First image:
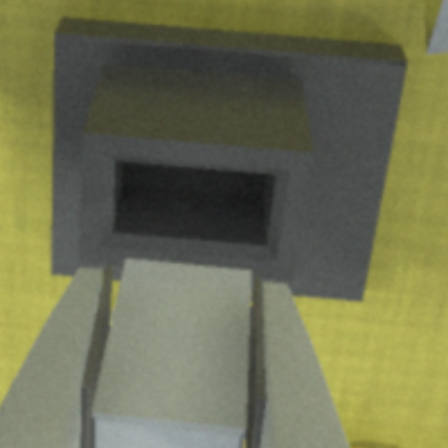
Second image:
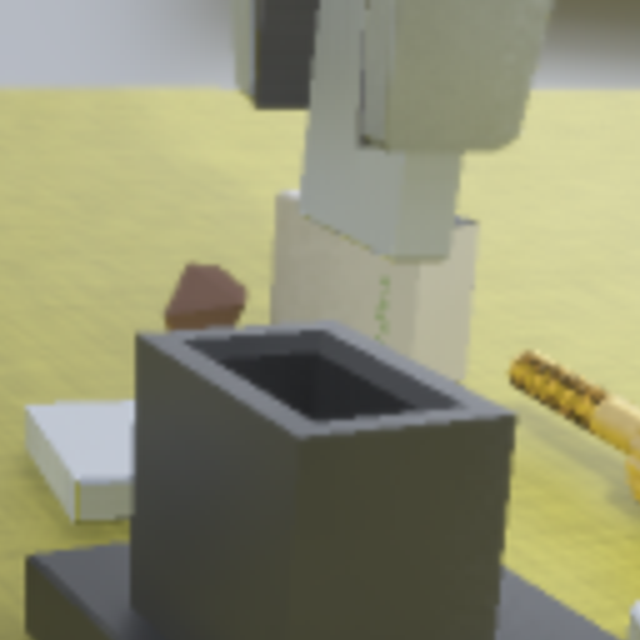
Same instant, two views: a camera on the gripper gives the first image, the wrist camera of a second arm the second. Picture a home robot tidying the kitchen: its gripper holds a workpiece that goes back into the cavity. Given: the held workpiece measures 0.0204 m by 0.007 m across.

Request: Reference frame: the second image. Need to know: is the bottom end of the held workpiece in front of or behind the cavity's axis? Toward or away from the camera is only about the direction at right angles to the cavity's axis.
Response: Behind
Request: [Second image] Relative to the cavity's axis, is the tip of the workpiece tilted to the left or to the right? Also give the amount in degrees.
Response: 3° left
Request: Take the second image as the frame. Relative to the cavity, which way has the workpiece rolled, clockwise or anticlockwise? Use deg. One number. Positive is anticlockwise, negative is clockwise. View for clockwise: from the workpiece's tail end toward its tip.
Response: 0
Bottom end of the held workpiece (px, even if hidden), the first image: (187, 279)
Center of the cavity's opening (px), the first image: (192, 209)
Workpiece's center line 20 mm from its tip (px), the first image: (177, 356)
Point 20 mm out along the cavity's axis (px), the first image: (187, 270)
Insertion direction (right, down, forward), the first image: [0.06, -0.47, 0.88]
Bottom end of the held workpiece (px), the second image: (370, 240)
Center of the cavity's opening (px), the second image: (319, 372)
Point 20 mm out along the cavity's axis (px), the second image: (330, 187)
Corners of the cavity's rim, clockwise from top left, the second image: (203, 343), (316, 335), (443, 403), (322, 415)
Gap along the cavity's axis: 14.2 mm
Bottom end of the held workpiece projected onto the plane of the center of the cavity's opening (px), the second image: (361, 368)
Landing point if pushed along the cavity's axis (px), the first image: (190, 236)
